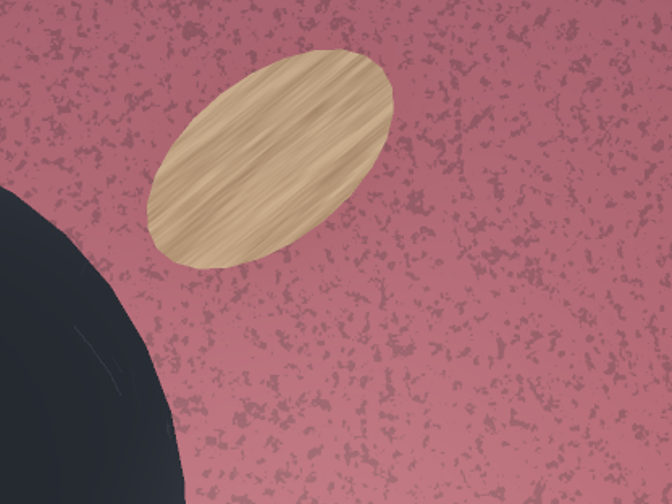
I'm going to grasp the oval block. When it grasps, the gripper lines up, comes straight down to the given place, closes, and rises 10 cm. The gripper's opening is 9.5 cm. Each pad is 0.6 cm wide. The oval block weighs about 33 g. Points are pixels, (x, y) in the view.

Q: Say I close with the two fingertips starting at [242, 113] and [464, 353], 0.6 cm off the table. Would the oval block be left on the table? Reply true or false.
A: true
